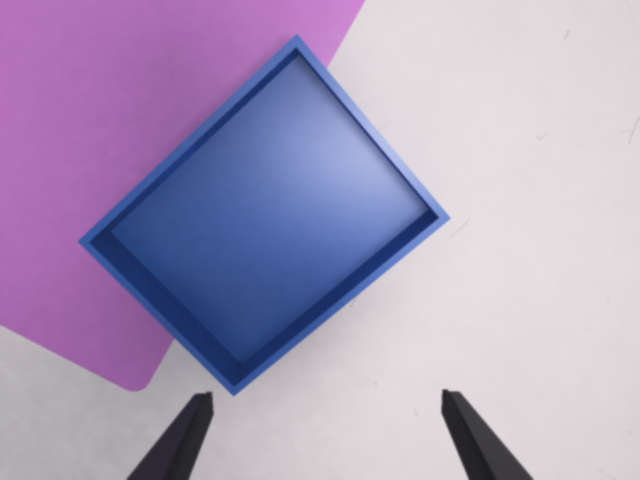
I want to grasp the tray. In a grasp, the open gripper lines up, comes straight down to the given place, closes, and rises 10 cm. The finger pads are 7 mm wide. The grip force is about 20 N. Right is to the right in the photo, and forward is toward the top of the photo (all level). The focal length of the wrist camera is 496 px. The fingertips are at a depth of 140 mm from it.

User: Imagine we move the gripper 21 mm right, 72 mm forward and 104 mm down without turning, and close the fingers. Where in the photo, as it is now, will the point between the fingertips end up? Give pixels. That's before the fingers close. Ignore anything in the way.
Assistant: (373, 135)

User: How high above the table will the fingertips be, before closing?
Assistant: 34 mm

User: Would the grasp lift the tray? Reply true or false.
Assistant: false
